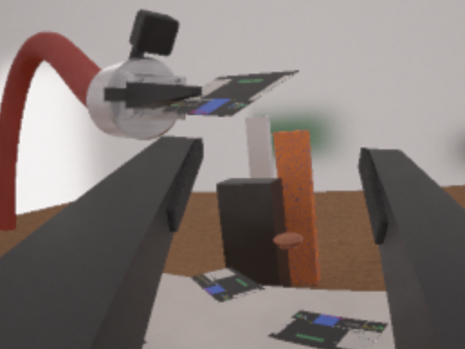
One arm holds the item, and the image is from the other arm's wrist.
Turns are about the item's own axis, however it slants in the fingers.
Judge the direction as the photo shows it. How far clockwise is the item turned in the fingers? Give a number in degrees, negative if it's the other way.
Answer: -30
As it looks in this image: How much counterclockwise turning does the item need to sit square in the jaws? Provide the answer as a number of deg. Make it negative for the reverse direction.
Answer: -30
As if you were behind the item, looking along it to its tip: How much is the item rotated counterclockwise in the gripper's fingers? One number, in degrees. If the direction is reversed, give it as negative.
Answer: -30
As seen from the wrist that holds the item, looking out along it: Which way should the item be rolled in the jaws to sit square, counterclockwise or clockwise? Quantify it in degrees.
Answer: Counterclockwise, 30°
